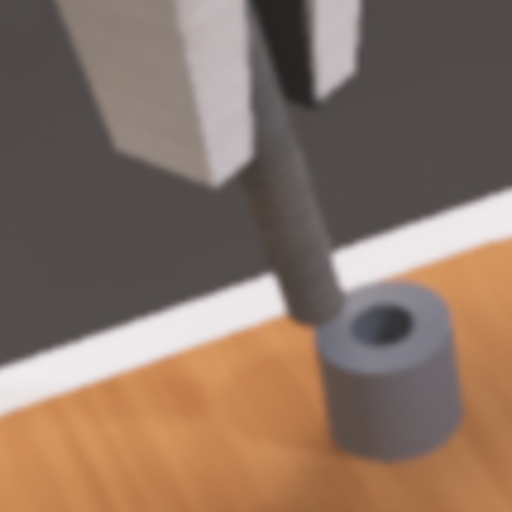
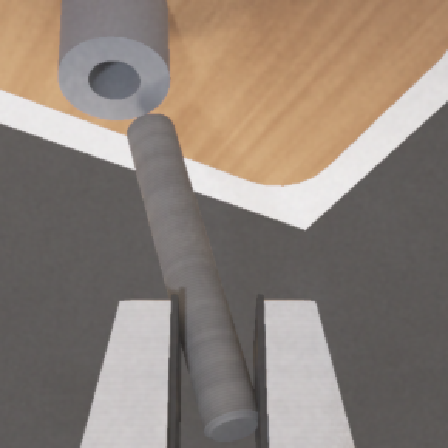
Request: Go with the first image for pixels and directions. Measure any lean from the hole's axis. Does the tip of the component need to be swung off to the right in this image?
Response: No.
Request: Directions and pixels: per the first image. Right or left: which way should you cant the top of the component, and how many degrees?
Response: Right, 6.0 degrees
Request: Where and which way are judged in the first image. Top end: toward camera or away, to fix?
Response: away
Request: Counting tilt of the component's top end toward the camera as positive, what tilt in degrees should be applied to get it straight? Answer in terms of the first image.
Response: -9.7°
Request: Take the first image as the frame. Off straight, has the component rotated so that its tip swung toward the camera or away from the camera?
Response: Away from the camera
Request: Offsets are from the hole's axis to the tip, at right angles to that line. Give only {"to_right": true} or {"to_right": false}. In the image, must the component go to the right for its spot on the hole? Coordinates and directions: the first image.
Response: {"to_right": true}
